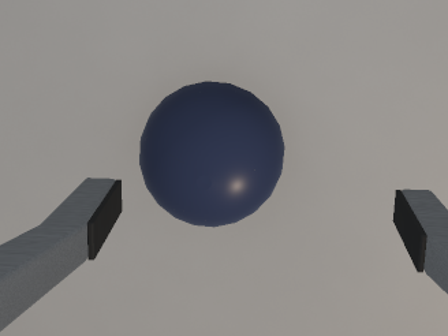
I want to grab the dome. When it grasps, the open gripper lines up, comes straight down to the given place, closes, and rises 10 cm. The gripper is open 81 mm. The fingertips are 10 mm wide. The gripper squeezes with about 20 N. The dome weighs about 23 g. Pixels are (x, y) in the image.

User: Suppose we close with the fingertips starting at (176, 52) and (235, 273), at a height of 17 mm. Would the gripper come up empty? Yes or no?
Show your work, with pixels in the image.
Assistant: Way in: clear.
The fingers overlap it by 10 mm from their tips.
They meet a corner or a slope.
That's too steep for friction to hold.
Answer: Yes
